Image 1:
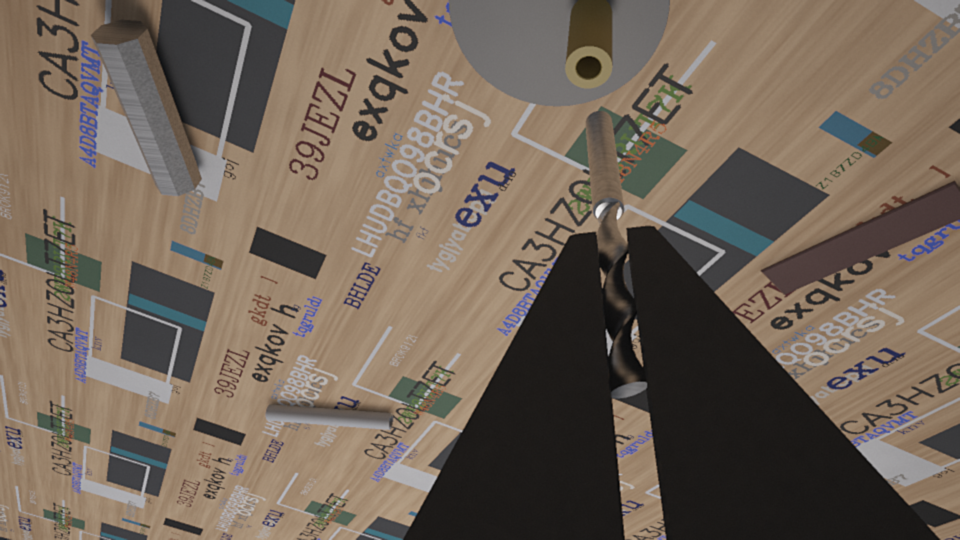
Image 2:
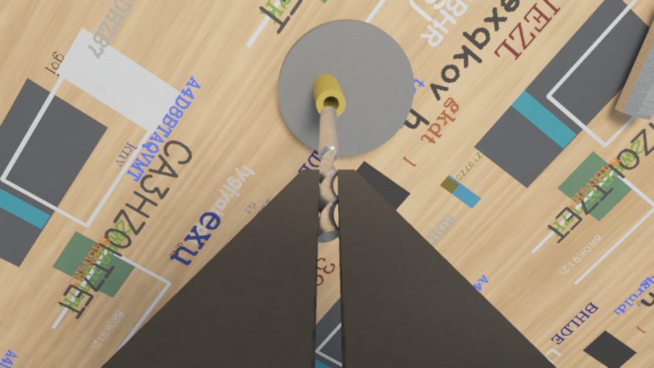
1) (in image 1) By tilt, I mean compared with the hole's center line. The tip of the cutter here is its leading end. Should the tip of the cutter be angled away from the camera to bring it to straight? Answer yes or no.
no

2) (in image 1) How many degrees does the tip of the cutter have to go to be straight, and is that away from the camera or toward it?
4.9°, toward the camera

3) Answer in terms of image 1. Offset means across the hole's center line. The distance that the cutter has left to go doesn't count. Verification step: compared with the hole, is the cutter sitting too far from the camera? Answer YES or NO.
YES

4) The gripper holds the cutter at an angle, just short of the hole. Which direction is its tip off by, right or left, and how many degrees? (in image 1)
Left, 3.9 degrees

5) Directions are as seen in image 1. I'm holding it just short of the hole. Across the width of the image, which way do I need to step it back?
To the left.

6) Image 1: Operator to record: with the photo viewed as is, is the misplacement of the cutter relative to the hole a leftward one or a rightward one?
Rightward
